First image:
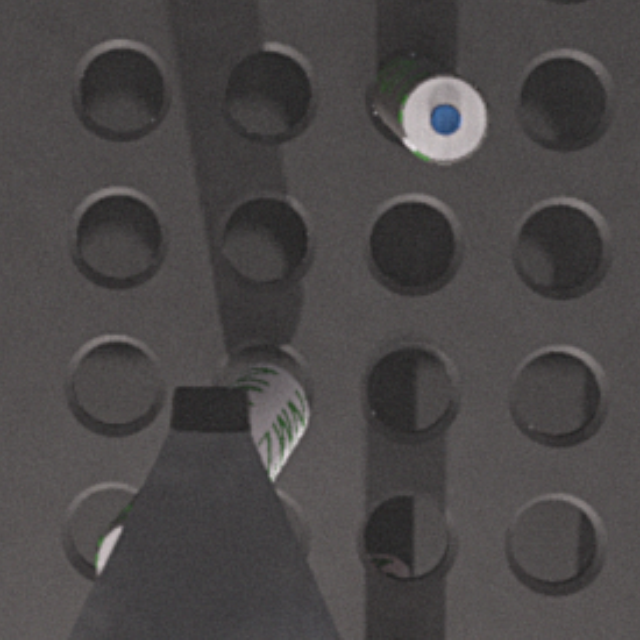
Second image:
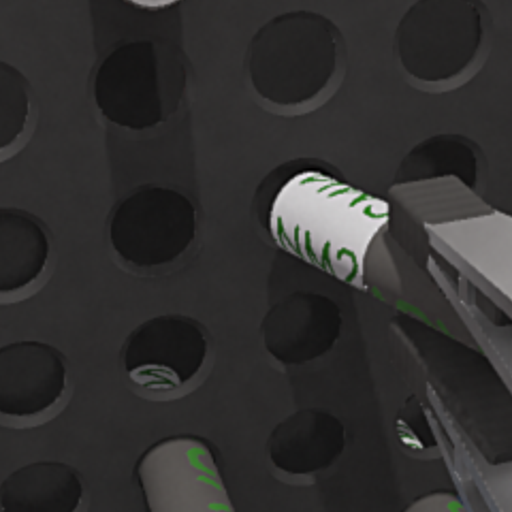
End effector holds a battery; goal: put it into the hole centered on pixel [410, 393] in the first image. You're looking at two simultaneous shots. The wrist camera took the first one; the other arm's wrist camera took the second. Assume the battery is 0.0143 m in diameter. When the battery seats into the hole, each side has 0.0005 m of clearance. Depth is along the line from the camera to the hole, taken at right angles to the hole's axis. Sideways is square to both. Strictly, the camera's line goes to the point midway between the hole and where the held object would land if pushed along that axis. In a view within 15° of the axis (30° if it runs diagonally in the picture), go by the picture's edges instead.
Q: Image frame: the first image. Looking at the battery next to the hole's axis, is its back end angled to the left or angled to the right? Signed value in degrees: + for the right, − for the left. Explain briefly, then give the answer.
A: Tip at (269, 404)
10 mm back along its center line: (249, 430)
If it were straight, that would be at (272, 432)
The difference has a component of 21.8 px to the left
At about 6.07 px/mm, that's 21.8 / 6.07 = 3.6 mm
Its back end leans asin(3.6 / 10) = 21° that way, so its tip points to the right
Final answer: -21
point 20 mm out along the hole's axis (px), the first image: (435, 450)
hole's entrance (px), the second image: (155, 230)
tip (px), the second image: (302, 211)
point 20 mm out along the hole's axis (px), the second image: (181, 285)
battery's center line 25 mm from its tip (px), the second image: (405, 261)
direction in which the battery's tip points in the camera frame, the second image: [-0.54, -0.29, 0.79]
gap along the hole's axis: 3.8 mm
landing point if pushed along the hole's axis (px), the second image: (295, 202)
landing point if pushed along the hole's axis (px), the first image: (268, 394)
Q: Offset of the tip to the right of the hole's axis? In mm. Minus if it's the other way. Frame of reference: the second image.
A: 23.3
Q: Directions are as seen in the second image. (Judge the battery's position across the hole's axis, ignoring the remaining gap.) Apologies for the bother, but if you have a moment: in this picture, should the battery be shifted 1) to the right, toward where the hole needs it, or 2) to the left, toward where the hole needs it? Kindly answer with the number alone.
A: 2
